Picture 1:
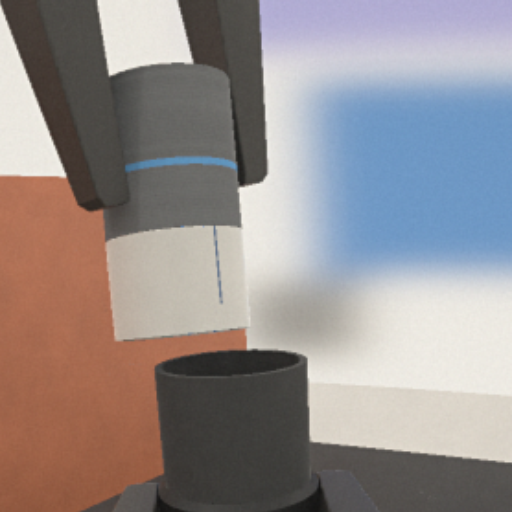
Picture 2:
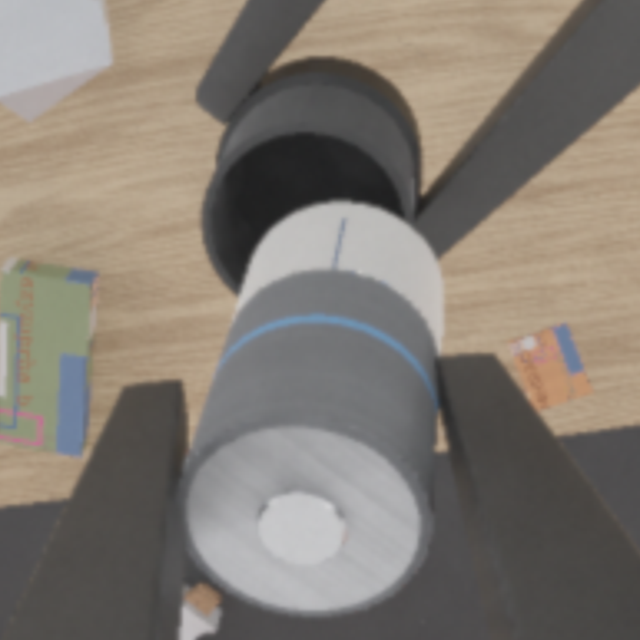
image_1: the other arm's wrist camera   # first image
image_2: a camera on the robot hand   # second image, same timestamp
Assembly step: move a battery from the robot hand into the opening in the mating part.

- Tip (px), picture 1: (183, 334)
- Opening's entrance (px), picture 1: (230, 362)
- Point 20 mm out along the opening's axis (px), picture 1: (224, 257)
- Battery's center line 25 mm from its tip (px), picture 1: (171, 206)
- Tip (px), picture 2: (345, 290)
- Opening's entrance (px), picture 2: (307, 226)
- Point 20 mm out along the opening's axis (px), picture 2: (295, 279)
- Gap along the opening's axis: 5.6 mm
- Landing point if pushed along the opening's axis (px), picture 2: (347, 275)
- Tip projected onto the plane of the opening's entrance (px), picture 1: (185, 363)
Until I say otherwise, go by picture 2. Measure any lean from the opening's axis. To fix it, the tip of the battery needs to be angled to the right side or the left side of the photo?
It needs to be angled to the left side.
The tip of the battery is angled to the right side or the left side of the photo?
It is angled to the right side.
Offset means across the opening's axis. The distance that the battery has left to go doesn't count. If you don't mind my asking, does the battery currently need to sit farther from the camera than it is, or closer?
closer
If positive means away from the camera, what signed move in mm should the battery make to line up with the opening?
-6.2 mm
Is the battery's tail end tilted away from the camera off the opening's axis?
Yes
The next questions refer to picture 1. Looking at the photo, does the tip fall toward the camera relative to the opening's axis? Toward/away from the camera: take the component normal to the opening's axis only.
No
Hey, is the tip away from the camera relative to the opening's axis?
Yes
